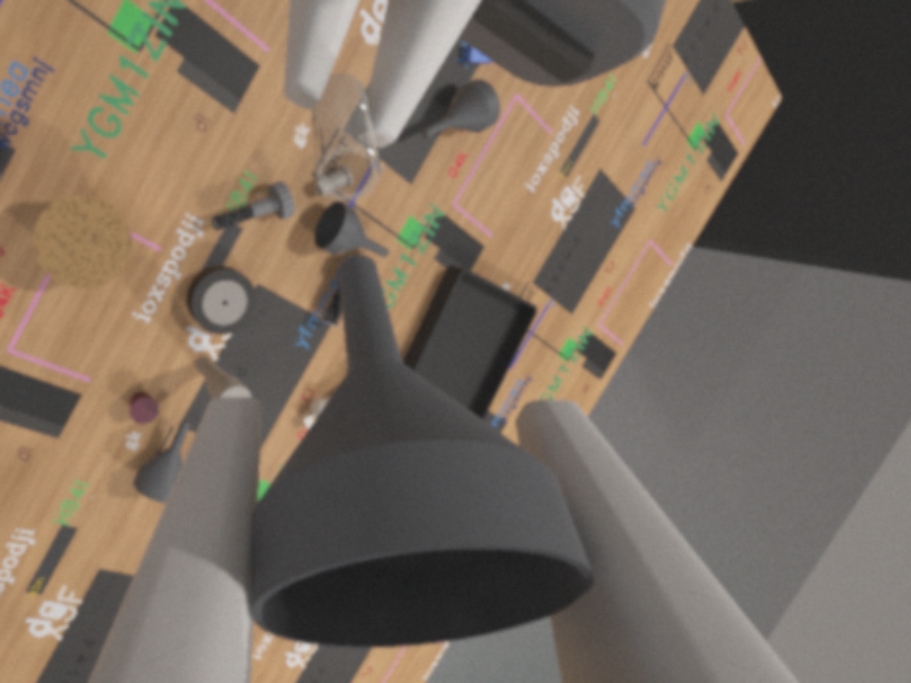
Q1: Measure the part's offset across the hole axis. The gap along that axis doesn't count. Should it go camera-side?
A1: Yes.

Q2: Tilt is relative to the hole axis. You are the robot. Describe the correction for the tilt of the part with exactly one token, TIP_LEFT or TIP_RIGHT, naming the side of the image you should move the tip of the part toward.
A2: TIP_RIGHT

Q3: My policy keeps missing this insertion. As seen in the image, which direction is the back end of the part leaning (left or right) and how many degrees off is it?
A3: Right, 2 degrees
